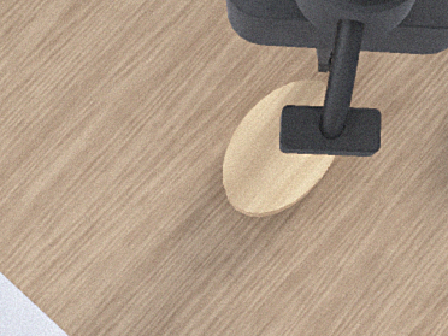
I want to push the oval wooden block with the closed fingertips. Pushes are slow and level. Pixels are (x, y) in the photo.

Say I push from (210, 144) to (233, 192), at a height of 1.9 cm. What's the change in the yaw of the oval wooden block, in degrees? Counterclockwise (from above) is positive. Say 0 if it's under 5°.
20
